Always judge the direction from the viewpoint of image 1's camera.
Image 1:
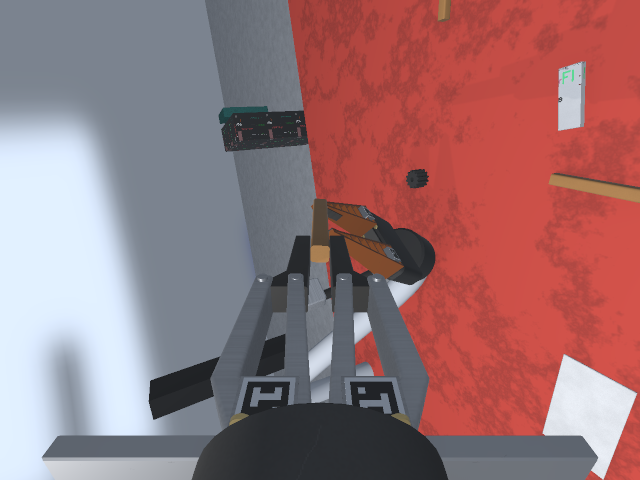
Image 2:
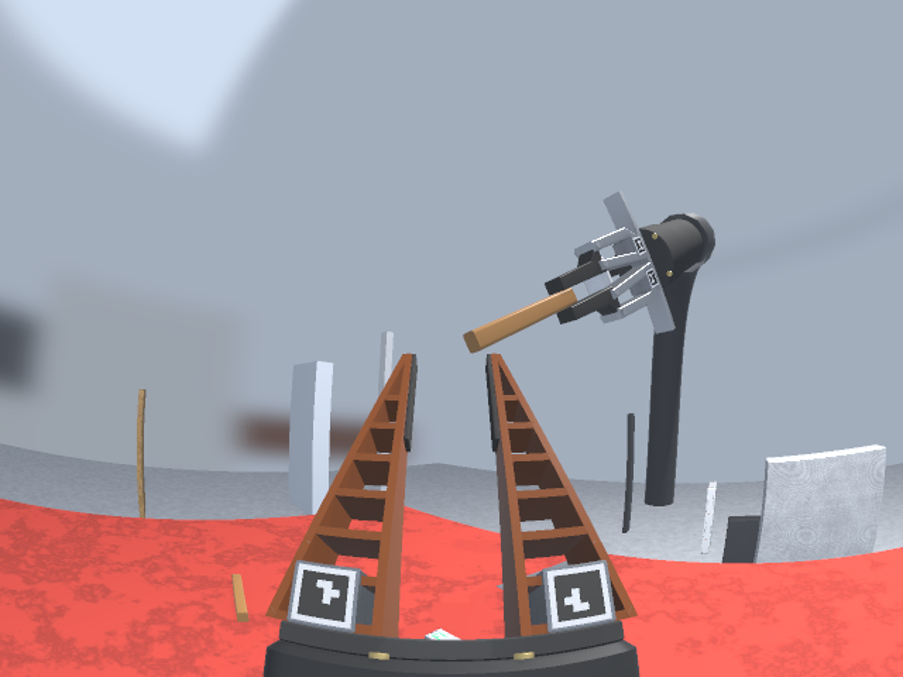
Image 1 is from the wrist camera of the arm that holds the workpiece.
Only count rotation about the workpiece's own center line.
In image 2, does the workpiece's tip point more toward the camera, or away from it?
toward
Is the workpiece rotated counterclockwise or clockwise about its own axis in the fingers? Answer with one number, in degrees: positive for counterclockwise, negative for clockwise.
-3
